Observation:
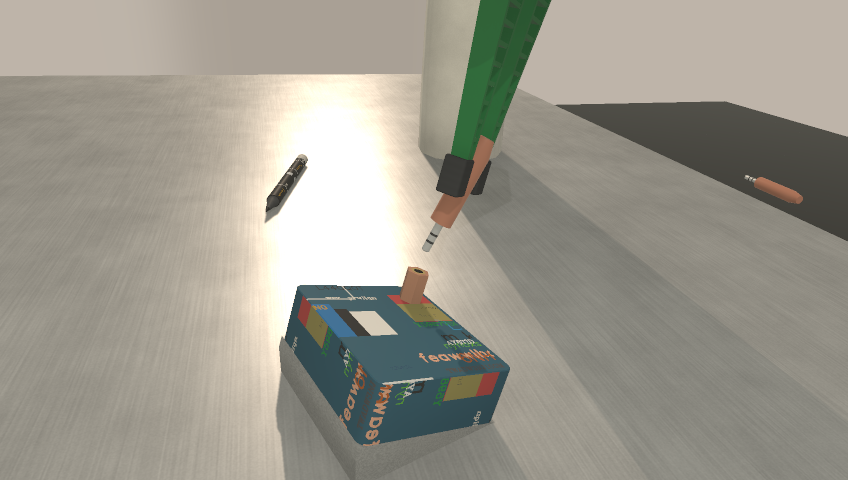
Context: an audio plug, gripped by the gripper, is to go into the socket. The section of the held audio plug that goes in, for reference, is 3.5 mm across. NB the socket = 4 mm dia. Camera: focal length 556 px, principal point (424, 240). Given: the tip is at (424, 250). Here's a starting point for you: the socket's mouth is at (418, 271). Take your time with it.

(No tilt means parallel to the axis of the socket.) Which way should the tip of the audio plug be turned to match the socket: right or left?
Right
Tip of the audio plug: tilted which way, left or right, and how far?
11.6° to the left
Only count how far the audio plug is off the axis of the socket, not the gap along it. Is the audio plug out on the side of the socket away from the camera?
Yes
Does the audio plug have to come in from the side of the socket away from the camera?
Yes
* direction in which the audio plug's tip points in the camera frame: [-0.47, 0.85, 0.25]
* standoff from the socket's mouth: 7.3 mm
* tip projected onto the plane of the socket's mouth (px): (420, 266)
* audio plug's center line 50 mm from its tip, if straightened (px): (460, 136)
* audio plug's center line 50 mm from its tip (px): (483, 145)
